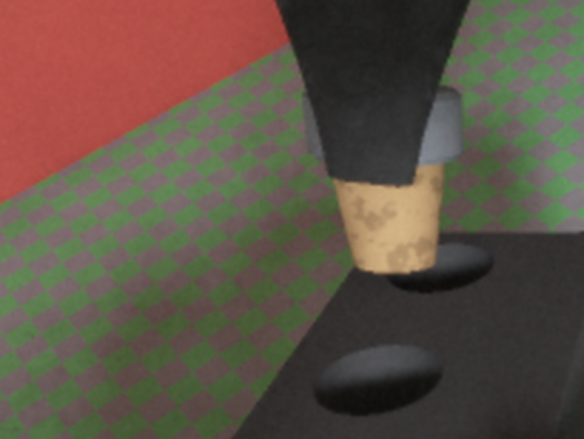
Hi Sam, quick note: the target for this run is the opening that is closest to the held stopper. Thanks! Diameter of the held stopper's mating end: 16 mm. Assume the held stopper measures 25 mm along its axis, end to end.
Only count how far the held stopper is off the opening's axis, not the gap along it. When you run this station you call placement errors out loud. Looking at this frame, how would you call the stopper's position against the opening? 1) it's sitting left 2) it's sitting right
1

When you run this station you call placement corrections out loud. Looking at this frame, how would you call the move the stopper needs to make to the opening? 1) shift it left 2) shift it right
2

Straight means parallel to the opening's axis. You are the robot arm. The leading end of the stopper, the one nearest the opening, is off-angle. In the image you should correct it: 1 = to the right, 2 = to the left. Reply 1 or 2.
1

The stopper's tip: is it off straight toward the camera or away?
Toward, by 11°.

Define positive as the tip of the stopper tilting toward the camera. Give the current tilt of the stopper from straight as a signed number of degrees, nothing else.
11
